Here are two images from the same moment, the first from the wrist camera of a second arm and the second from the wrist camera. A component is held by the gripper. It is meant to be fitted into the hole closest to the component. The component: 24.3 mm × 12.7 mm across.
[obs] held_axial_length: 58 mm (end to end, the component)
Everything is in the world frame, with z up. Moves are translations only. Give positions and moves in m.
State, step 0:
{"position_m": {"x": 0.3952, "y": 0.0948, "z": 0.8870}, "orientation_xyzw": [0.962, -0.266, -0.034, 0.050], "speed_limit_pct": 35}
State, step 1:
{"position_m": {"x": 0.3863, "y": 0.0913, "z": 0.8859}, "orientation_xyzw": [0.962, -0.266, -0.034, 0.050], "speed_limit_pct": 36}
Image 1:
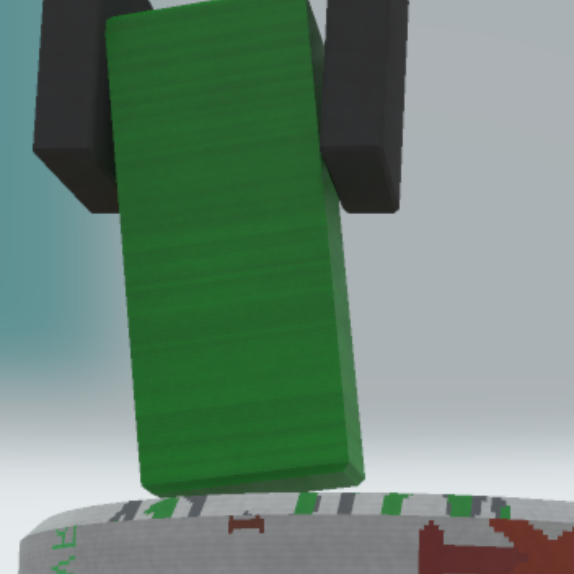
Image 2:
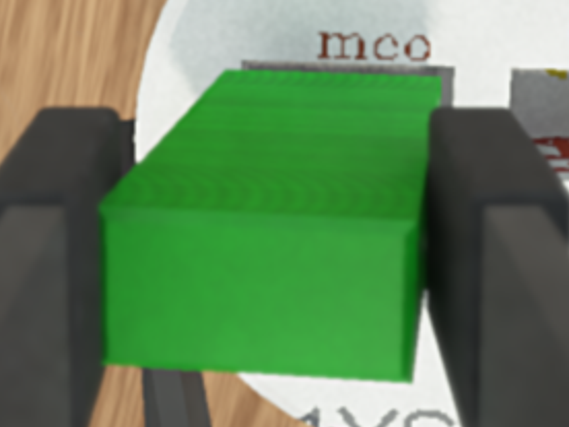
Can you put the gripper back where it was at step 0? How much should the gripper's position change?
{"x": 0.0089, "y": 0.0035, "z": 0.0011}
